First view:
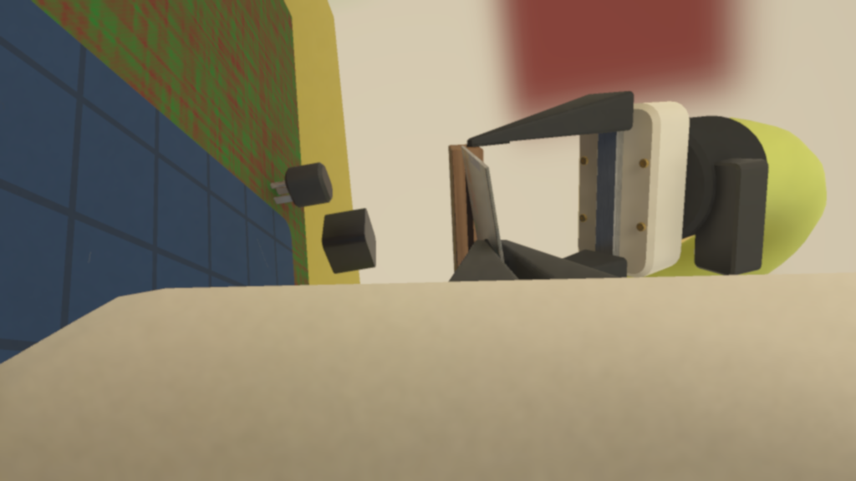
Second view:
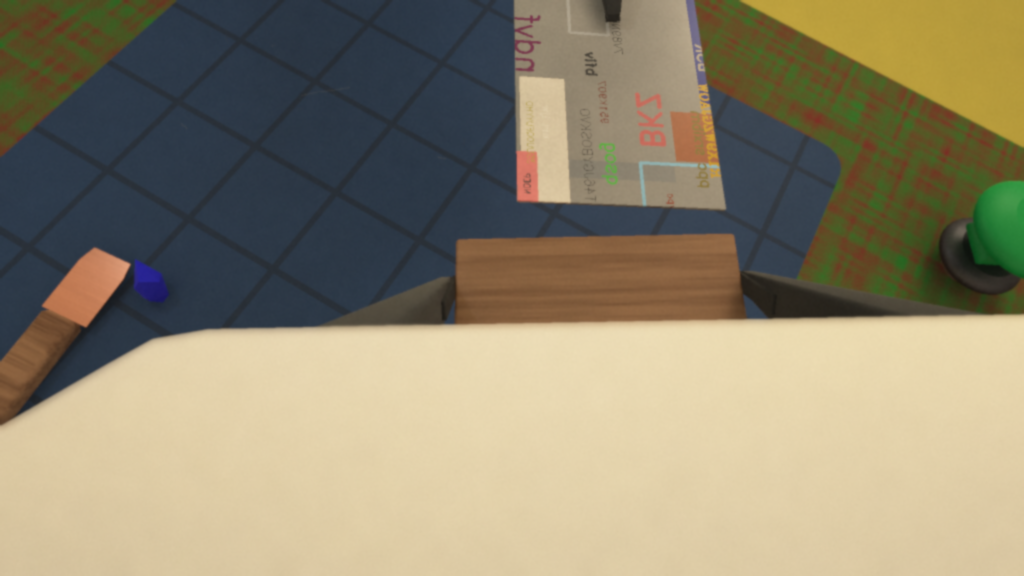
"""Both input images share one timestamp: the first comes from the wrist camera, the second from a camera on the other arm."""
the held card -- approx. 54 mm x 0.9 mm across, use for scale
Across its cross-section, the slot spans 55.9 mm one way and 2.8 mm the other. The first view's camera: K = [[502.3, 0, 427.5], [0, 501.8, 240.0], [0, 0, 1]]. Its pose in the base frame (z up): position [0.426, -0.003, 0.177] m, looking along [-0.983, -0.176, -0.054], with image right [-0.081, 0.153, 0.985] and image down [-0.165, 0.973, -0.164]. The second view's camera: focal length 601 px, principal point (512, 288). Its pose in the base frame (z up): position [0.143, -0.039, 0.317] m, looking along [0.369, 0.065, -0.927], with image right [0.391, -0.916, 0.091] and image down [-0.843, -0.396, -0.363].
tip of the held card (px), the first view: (473, 212)
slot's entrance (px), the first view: (470, 227)
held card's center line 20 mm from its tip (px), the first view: (478, 222)
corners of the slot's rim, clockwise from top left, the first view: (464, 161), (471, 161), (475, 288), (469, 289)
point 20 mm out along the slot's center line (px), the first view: (474, 238)
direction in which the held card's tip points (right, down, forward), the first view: [0.00, -0.24, 0.97]
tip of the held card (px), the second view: (623, 206)
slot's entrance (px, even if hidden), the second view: (591, 247)
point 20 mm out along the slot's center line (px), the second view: (587, 177)
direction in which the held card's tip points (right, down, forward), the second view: [0.01, 0.94, -0.35]
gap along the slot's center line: 10.9 mm
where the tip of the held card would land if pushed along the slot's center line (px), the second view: (626, 245)
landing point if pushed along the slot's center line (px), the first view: (471, 207)

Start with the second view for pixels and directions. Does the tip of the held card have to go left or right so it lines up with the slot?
left

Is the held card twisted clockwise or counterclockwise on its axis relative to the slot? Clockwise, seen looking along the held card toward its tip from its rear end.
counterclockwise

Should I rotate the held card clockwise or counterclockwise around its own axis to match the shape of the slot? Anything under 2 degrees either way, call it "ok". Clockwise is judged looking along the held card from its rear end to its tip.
clockwise

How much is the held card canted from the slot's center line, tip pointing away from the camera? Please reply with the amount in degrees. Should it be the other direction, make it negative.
0.0

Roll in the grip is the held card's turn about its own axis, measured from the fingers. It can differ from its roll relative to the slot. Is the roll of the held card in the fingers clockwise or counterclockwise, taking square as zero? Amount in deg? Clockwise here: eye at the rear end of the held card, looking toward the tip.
counterclockwise, 9.4 degrees

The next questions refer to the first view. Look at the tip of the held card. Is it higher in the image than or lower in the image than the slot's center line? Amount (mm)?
higher, 8.5 mm

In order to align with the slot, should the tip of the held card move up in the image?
no
